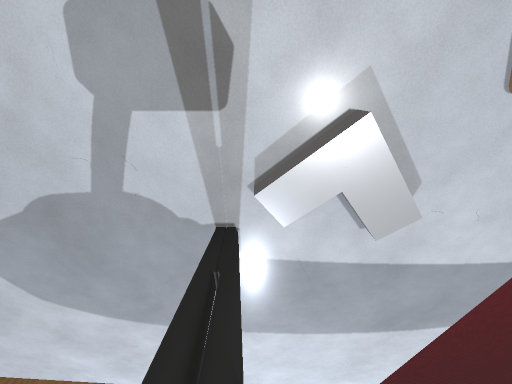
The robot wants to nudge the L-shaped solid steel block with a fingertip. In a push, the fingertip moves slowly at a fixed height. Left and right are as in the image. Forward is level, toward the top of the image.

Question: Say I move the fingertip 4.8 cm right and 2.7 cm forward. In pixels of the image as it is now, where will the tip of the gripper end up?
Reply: (300, 203)

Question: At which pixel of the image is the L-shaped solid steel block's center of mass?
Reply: (342, 184)

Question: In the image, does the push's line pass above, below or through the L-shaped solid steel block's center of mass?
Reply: Through it

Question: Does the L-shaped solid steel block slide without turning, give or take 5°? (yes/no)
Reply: yes
